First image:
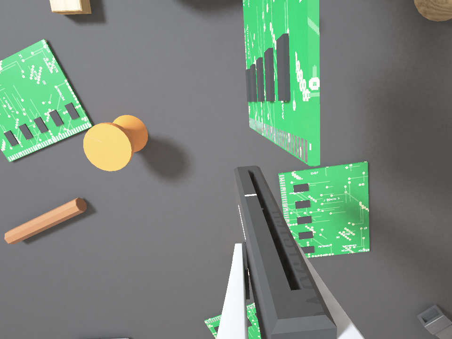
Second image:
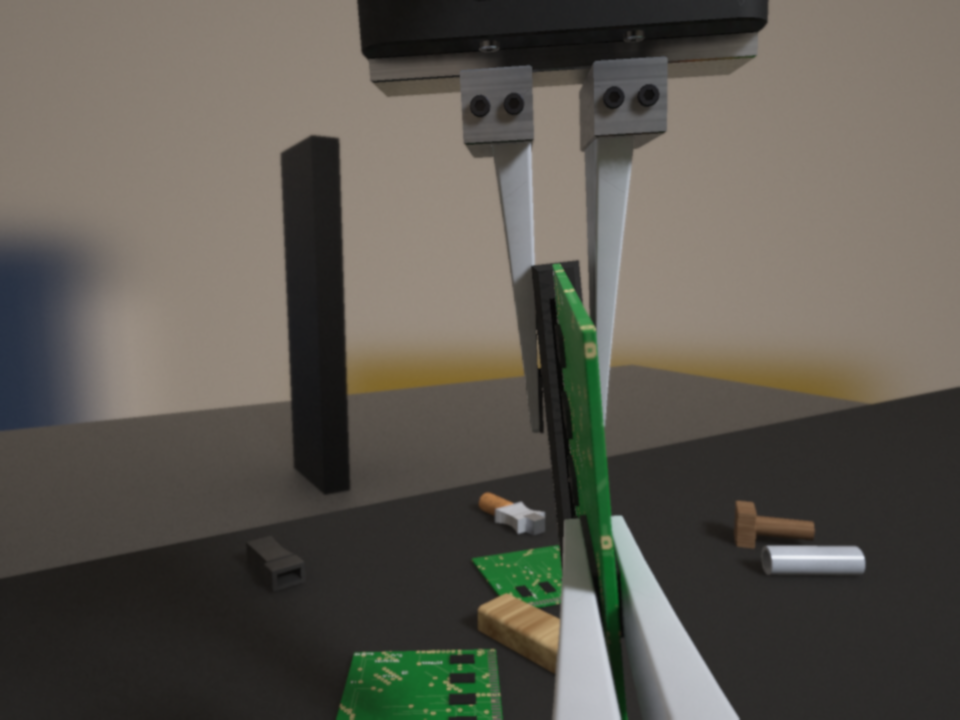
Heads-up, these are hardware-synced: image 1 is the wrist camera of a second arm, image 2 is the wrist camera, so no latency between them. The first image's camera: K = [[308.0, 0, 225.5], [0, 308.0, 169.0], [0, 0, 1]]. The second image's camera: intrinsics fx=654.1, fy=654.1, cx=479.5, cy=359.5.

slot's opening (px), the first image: (265, 207)
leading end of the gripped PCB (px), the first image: (269, 138)
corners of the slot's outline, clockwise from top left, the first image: (247, 170), (253, 169), (302, 286), (290, 288)
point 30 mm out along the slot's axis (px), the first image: (262, 117)
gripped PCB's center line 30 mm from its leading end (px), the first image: (264, 20)
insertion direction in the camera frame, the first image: [0.07, 0.94, 0.33]
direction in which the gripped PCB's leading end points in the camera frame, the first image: [0.07, 0.97, 0.21]
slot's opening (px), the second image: (569, 446)
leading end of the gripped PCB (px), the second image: (572, 437)
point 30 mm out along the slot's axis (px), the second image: (579, 484)
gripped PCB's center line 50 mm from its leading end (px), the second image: (599, 560)
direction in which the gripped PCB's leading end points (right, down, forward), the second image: [0.06, -0.26, 0.97]
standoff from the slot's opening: 26 mm
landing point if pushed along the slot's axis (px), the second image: (564, 412)
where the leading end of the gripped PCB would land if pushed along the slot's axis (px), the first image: (271, 221)

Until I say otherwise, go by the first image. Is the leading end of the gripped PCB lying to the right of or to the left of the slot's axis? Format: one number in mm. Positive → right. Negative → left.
2

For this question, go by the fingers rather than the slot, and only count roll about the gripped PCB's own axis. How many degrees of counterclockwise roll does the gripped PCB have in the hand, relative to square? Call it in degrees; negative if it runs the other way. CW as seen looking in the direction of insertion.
1.0

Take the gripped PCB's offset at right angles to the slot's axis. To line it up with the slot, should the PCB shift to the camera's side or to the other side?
the other side

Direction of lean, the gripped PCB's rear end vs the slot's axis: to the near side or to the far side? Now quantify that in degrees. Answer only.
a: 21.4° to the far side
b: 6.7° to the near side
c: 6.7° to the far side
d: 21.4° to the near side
c

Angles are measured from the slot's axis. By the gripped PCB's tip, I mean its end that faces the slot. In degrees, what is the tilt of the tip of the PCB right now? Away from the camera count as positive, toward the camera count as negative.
-6.7°

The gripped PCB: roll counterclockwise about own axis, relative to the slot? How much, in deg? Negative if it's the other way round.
0.0

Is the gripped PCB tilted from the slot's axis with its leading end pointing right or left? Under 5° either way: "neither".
neither

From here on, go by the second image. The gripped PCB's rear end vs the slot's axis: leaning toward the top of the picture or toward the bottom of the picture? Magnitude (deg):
down, 6.7°

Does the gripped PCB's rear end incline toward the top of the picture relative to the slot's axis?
no
